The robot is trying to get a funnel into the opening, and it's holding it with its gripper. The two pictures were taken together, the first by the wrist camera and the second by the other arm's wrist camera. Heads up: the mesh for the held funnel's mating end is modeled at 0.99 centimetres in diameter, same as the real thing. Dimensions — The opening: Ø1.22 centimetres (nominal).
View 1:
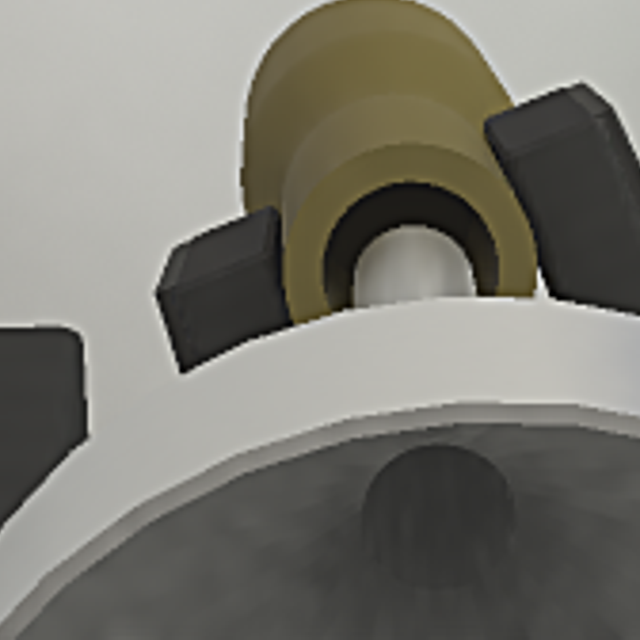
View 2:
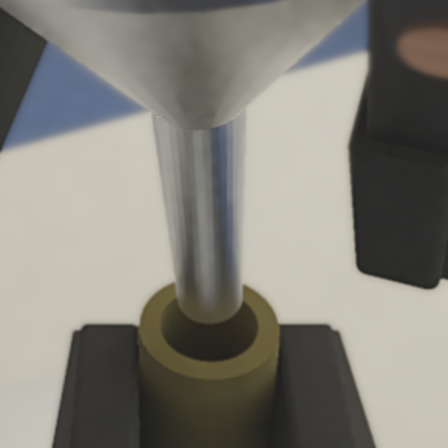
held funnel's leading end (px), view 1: [412, 283]
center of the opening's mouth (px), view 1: [410, 270]
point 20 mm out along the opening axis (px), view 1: [428, 340]
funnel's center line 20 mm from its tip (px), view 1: [427, 414]
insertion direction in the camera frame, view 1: [-0.03, 0.02, 1.00]
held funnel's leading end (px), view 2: [209, 296]
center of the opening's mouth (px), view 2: [209, 324]
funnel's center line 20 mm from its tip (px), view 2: [202, 182]
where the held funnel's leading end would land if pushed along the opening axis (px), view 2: [208, 323]
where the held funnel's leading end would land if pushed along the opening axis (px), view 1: [409, 269]
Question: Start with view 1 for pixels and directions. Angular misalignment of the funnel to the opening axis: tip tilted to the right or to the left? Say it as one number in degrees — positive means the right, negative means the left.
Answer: 1
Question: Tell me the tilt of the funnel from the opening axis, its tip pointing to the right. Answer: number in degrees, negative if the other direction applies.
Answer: 1
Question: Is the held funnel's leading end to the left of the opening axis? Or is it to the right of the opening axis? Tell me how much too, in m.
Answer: 0.000 m
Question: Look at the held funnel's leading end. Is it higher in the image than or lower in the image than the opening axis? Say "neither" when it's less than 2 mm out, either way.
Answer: neither
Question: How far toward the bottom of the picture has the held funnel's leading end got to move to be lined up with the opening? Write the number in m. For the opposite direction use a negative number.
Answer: 0.000
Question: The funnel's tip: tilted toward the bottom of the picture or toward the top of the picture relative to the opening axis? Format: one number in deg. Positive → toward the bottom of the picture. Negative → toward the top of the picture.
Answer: -10
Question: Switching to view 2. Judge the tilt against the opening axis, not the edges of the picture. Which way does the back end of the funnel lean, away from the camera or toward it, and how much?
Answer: Toward the camera, 9 degrees.
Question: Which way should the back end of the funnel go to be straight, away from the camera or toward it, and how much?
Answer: Away from the camera, 9 degrees.
